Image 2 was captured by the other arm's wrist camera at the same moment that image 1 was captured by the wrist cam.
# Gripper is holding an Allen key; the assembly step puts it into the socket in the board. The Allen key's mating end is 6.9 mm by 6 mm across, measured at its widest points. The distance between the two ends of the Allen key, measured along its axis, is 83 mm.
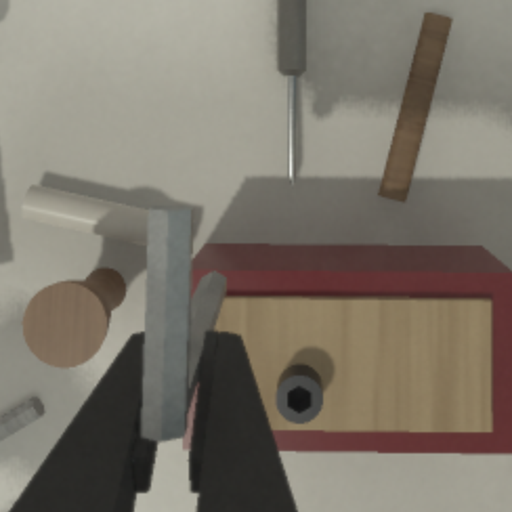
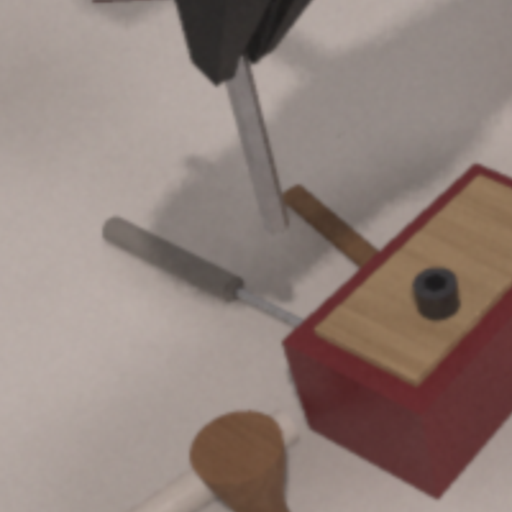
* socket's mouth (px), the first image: (299, 399)
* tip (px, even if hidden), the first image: (214, 284)
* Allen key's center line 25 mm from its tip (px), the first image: (204, 309)
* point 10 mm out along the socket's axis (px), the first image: (298, 414)
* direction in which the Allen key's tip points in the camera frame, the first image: [-0.03, 0.05, 1.00]
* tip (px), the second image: (277, 227)
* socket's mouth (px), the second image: (435, 282)
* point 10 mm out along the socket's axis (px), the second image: (431, 258)
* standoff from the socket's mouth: 20.5 mm
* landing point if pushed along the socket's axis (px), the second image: (292, 279)
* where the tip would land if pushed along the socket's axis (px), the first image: (223, 266)
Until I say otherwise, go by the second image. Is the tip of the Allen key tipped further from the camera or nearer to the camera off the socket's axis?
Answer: nearer
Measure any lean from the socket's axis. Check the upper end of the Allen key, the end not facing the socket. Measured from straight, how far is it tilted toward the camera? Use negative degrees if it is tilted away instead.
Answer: -2°
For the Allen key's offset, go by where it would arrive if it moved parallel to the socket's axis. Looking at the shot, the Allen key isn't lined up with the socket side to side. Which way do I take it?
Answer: Right
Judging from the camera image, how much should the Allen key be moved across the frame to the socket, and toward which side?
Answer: 38.8 mm toward the right
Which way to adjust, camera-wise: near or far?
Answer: Near.
